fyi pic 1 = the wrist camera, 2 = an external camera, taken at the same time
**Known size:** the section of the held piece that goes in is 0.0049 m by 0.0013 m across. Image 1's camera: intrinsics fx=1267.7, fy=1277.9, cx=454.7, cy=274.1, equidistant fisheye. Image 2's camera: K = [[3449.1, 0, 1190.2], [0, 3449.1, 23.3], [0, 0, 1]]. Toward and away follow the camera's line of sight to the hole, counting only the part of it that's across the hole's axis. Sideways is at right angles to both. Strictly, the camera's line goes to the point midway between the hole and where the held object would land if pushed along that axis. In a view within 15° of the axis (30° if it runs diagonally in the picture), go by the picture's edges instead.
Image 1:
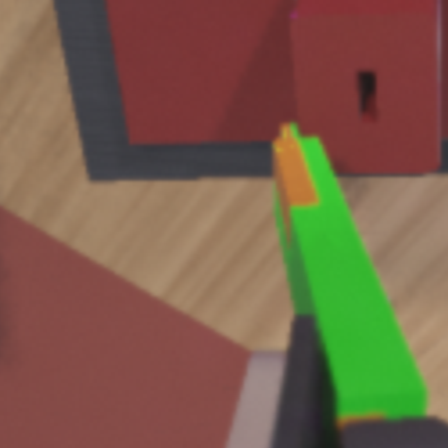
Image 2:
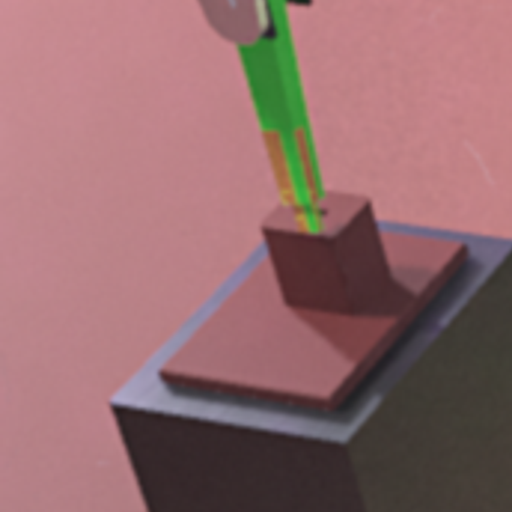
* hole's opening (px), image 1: (367, 96)
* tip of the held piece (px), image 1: (287, 149)
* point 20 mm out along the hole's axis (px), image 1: (352, 231)
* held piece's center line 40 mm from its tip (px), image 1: (363, 401)
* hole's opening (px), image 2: (314, 211)
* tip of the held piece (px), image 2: (311, 231)
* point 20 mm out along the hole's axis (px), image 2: (287, 119)
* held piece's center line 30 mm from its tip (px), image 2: (271, 71)
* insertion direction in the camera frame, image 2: [0.11, 0.84, 0.53]
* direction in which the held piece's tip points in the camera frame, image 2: [0.16, 0.95, 0.28]
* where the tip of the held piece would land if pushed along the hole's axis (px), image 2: (313, 238)
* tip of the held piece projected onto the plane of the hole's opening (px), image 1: (289, 140)
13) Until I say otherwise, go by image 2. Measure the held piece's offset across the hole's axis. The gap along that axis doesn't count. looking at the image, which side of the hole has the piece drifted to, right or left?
left
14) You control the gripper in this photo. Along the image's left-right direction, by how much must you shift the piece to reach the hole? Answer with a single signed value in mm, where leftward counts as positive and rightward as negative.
-2 mm
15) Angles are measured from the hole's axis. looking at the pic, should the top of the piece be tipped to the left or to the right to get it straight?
left
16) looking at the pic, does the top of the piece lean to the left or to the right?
right
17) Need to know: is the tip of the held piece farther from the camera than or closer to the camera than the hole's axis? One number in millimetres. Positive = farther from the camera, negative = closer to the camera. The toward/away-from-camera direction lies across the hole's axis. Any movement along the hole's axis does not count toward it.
-8
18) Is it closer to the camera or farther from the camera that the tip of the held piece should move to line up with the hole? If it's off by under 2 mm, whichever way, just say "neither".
farther
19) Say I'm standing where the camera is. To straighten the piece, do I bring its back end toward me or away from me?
Toward
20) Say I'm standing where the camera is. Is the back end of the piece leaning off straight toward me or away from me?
Away
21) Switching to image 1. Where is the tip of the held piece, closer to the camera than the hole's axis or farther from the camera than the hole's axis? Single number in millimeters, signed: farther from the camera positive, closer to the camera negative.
6
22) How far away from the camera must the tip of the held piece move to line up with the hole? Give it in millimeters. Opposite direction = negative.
-6
